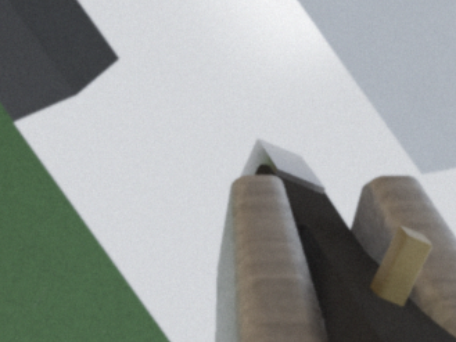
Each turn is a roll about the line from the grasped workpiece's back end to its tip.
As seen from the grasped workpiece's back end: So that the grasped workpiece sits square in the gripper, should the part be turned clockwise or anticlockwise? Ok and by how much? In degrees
23° anticlockwise
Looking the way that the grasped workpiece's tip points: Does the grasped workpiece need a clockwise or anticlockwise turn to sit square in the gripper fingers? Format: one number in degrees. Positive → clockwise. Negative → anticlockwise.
-23
